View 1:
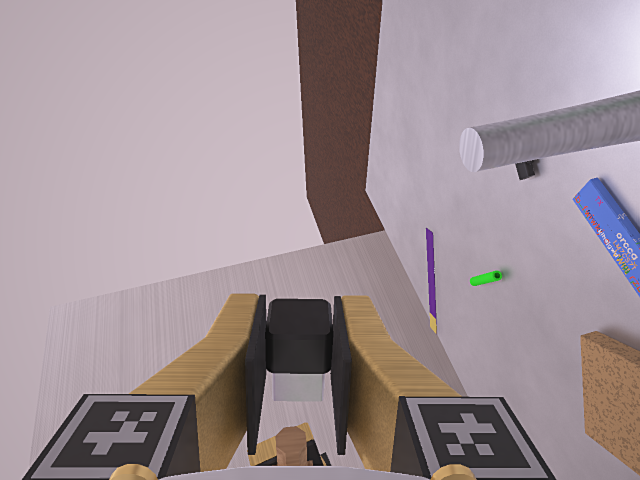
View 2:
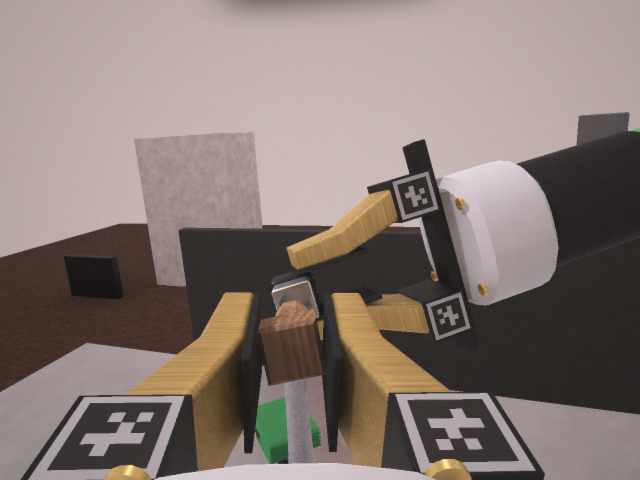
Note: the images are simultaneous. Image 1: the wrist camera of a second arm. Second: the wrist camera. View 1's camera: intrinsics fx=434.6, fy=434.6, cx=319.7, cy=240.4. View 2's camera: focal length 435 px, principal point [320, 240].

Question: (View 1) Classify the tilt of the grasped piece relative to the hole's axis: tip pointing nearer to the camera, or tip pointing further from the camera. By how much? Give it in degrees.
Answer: 0°

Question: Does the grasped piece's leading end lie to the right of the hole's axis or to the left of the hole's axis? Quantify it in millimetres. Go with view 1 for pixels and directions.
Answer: left, 2 mm

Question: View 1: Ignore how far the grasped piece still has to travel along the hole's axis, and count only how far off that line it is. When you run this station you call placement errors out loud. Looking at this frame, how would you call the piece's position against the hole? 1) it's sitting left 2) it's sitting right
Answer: 1

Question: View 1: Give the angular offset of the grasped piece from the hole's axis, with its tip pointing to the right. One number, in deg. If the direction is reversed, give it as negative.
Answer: -3
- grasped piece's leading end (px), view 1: [290, 439]
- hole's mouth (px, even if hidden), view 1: [298, 383]
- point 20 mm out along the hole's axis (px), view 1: [297, 430]
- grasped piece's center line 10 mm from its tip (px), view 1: [292, 460]
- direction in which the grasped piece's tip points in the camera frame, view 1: [-0.01, -0.89, -0.46]
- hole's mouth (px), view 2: [295, 304]
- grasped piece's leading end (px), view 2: [292, 316]
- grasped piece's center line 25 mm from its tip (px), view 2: [292, 346]
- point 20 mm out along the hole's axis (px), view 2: [294, 318]
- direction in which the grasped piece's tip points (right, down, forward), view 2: [-0.06, -0.13, 0.99]
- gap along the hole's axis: 24 mm
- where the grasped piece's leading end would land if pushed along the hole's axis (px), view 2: [293, 299]
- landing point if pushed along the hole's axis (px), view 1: [291, 382]

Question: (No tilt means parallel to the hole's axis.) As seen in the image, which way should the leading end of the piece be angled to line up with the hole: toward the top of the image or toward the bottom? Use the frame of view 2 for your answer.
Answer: bottom

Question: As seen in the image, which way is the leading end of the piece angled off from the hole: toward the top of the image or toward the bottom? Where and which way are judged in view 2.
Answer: top
